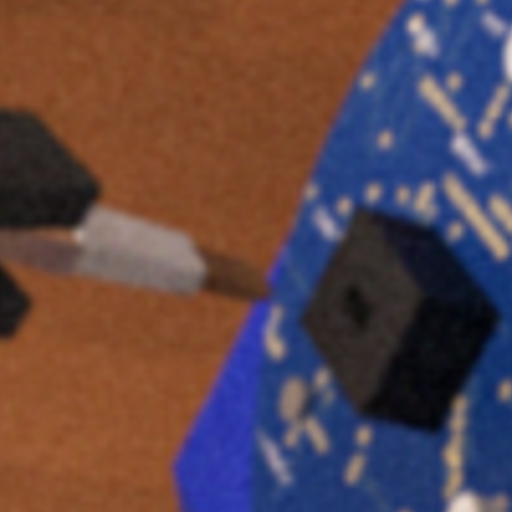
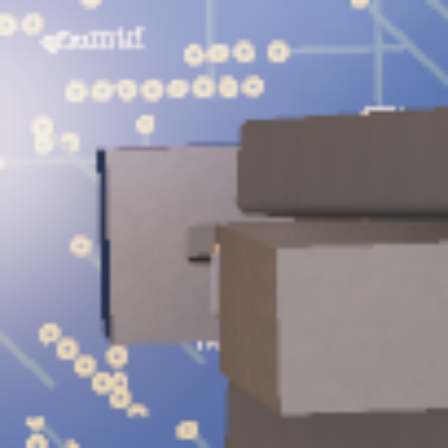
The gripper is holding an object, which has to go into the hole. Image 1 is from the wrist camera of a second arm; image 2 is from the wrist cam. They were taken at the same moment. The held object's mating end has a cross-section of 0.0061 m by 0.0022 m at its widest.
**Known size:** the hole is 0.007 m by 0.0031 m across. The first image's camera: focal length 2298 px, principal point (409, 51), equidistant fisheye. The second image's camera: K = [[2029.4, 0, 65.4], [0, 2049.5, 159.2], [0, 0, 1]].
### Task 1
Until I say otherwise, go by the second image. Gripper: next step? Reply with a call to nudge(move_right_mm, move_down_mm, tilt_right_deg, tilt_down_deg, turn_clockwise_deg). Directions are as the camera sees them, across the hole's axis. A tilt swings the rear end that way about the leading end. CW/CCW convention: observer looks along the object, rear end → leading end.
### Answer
nudge(-0.1, -0.1, 0, 0, 0)
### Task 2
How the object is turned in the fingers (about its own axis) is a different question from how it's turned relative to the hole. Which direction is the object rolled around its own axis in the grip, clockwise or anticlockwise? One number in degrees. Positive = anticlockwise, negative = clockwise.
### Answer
4.9
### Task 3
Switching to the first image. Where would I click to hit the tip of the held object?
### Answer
(266, 285)
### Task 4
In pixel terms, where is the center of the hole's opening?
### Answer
(357, 308)
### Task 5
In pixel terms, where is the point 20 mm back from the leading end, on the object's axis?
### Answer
(95, 241)
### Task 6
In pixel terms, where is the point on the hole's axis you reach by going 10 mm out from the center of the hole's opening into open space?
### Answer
(277, 287)
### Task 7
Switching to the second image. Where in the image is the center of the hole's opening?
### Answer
(229, 243)
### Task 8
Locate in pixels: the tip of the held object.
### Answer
(251, 253)
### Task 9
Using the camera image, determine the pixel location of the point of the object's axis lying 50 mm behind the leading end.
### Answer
(398, 319)
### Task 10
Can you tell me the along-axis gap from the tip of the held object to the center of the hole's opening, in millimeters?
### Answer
11 mm
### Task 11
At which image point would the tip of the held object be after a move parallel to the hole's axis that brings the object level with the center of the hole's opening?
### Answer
(230, 244)
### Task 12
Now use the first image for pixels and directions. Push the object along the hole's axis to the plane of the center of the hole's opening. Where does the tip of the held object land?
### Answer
(357, 309)
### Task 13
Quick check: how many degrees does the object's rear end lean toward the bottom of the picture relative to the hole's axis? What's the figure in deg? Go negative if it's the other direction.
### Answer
0.1
